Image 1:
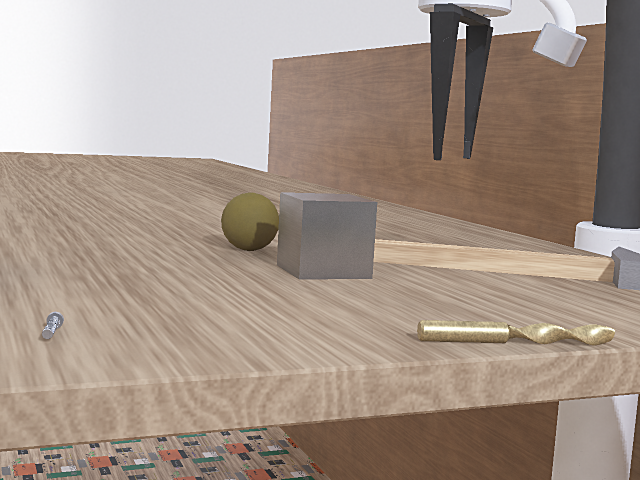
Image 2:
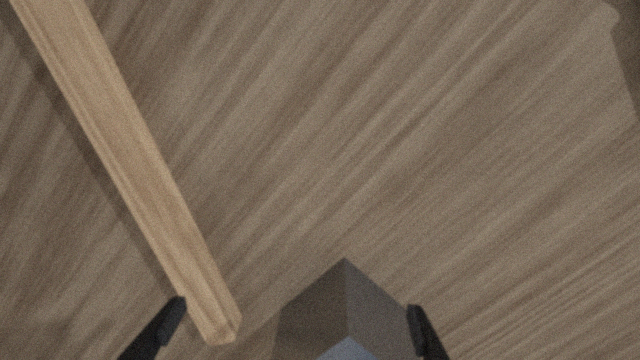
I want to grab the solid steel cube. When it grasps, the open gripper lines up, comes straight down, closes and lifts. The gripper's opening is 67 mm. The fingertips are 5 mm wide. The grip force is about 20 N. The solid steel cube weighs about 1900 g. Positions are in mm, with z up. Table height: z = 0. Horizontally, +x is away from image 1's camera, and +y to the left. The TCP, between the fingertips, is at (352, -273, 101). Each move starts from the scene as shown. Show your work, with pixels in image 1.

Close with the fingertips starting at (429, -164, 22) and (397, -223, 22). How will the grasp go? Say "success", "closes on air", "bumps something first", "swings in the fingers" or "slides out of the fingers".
Open fingertips: (310, 236) and (378, 245)
Their height above the table: 22 mm
Way in: clear.
The fingers overlap it by 41 mm from their tips.
They meet a corner or a slope.
That's too steep for friction to hold.
Answer: slides out of the fingers

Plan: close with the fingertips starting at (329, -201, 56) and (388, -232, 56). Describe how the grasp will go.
Open fingertips: (359, 214) and (393, 208)
Their height above the table: 56 mm
Way in: clear.
The fingers overlap it by 7 mm from their tips.
They meet a corner or a slope.
That's too steep for friction to hold.
Answer: It slips out as the fingers close.
